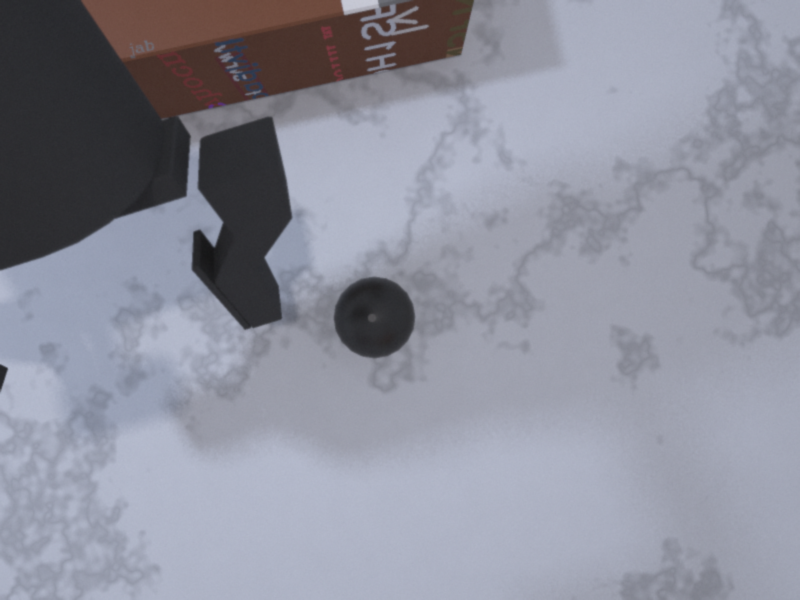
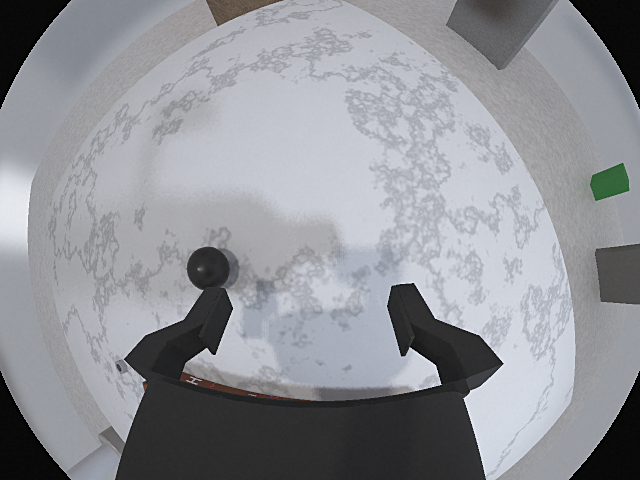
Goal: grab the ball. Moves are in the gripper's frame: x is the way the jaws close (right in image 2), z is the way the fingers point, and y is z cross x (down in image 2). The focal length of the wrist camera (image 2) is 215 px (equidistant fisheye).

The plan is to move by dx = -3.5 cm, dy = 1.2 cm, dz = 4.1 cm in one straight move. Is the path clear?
No.

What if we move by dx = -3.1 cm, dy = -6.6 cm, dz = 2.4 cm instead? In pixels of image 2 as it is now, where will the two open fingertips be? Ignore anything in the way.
(169, 166) and (319, 145)
